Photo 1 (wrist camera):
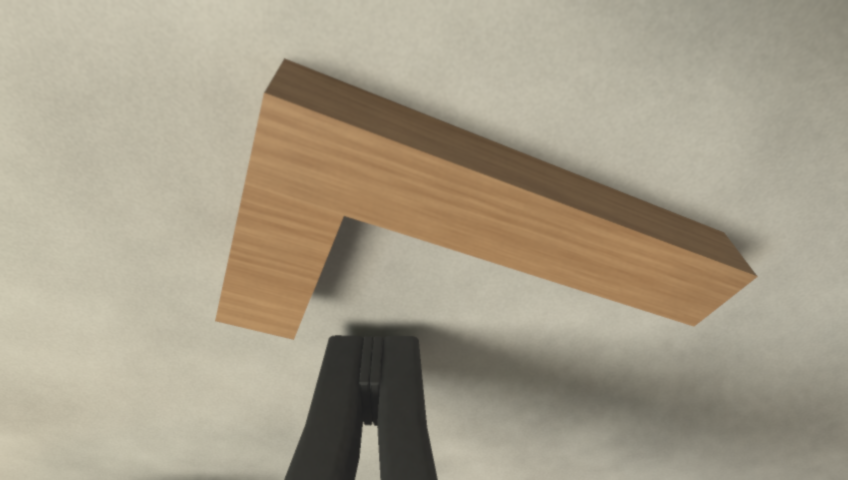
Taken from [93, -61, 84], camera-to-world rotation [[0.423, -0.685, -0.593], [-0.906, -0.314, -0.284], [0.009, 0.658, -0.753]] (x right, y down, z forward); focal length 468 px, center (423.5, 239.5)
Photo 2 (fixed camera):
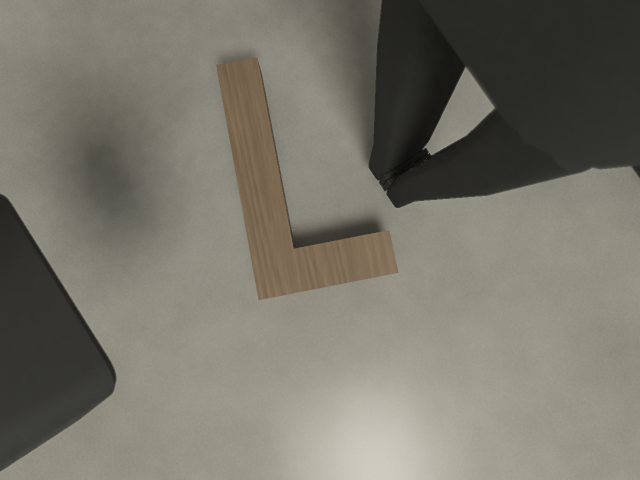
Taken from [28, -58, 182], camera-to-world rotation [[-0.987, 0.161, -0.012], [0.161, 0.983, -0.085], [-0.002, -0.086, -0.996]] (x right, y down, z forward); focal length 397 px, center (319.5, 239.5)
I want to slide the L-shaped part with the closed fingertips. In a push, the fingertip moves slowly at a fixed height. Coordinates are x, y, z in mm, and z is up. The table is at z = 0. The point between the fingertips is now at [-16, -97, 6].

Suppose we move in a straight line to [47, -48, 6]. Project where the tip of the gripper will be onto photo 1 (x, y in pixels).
[246, 100]

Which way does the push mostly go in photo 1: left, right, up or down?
up

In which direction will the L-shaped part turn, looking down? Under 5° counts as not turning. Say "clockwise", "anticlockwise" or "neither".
clockwise
